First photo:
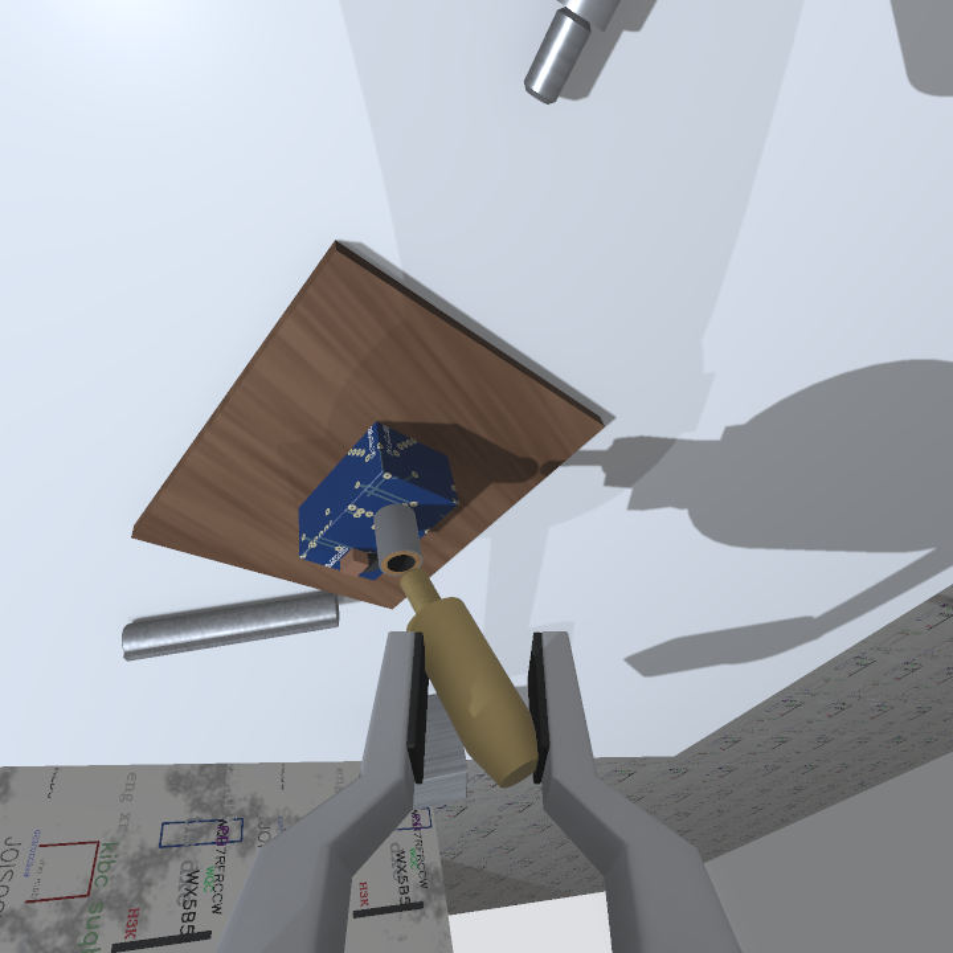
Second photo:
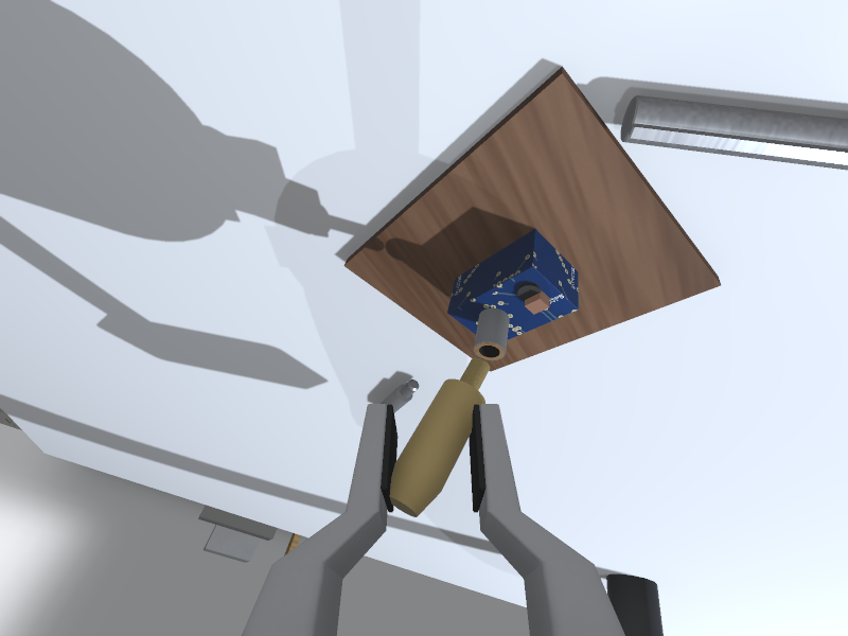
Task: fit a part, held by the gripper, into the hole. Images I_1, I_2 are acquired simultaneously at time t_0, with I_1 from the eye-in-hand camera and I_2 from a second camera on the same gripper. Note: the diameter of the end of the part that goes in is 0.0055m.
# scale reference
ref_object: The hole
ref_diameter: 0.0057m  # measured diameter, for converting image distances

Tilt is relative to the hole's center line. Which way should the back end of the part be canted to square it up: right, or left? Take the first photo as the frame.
It should be canted left.
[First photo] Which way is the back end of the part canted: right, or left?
It's canted right.
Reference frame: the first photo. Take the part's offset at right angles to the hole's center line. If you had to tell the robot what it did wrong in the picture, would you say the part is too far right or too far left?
I'd say it's too far right.
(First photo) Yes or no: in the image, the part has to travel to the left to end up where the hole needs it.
Yes
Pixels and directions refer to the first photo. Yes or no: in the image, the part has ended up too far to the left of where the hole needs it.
No
